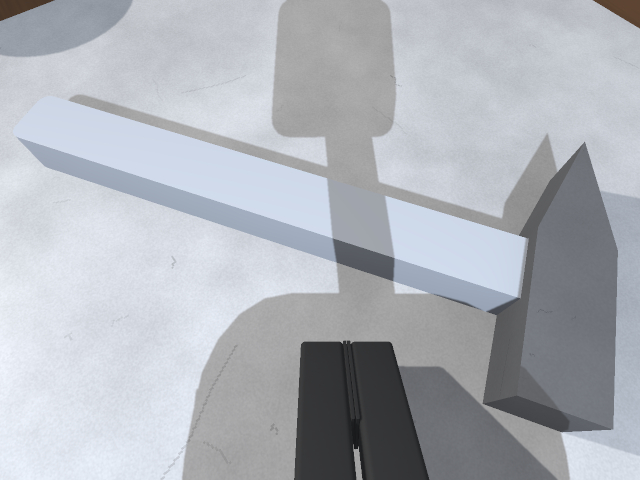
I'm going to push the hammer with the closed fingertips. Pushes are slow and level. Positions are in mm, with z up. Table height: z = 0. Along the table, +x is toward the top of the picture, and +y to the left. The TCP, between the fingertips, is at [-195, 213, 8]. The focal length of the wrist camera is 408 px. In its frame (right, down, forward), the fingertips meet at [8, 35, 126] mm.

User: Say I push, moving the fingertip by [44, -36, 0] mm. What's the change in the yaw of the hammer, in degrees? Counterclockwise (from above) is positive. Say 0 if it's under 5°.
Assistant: -34
